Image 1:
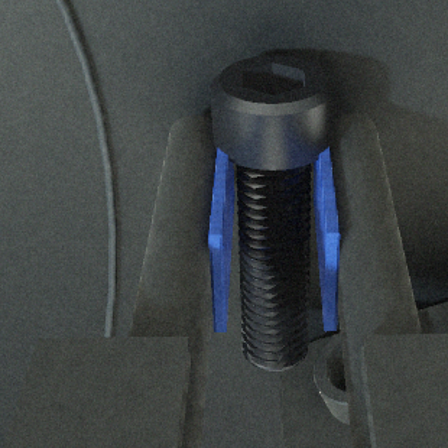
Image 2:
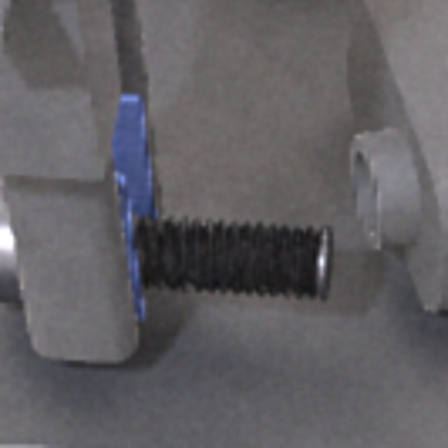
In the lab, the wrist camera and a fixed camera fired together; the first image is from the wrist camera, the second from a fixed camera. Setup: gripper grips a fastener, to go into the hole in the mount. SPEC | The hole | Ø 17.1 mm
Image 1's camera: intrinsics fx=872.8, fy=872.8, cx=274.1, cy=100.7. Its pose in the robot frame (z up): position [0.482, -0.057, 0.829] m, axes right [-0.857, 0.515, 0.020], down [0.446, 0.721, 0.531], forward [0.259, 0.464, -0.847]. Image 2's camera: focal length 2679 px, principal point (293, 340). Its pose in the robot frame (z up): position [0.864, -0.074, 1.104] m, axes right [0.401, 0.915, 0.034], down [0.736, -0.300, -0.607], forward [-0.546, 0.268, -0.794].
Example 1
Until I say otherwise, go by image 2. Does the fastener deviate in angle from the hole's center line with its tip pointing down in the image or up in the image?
down
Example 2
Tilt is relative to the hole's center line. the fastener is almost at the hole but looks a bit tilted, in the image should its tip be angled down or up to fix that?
its tip should be angled up.
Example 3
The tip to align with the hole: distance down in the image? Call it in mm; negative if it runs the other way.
-13.1
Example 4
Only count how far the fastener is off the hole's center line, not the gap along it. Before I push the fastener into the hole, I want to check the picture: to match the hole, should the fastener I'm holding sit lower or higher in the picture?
higher
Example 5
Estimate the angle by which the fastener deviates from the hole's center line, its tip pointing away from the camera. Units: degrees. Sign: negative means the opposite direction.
-17.0
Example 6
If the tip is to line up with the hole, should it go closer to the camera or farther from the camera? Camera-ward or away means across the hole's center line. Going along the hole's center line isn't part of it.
farther
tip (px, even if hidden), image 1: (275, 348)
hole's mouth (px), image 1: (359, 361)
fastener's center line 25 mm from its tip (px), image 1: (274, 264)
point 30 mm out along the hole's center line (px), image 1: (316, 276)
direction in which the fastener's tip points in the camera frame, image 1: [0.01, 0.88, 0.47]
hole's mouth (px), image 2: (365, 192)
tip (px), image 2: (328, 264)
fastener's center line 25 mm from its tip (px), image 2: (206, 255)
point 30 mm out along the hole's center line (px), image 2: (223, 217)
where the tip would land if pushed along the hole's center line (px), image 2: (387, 254)
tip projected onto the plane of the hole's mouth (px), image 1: (294, 380)
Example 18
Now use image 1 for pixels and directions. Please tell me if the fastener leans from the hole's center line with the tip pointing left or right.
left
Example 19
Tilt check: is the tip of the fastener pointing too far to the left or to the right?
left
